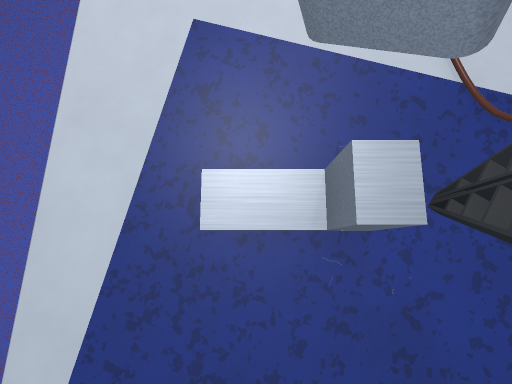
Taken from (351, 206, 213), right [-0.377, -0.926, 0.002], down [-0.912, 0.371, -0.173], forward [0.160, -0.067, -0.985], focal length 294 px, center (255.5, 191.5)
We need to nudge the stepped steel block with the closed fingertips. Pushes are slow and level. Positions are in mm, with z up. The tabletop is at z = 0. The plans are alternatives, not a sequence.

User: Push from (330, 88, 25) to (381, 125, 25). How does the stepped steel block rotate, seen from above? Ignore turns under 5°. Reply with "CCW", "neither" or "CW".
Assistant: CCW

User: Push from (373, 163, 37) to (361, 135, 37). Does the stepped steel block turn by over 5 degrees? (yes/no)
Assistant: yes

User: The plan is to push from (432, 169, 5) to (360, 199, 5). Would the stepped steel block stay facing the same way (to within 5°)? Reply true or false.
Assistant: false

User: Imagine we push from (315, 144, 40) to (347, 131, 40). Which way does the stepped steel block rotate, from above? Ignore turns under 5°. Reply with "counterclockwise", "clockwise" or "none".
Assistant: counterclockwise

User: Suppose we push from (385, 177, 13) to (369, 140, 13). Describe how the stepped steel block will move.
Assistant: It slides, and turns clockwise by about 25° (seen from above).

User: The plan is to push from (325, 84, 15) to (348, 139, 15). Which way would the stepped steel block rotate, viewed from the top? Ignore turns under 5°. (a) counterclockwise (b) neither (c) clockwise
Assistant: c

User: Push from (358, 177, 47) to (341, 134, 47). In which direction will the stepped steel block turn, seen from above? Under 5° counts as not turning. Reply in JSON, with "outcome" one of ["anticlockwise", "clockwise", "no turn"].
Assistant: {"outcome": "anticlockwise"}

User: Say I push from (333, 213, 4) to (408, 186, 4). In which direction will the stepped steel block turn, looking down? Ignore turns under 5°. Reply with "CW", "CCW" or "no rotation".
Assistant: CW

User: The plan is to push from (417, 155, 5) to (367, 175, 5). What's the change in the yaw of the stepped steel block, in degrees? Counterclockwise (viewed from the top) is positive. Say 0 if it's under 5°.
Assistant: 34
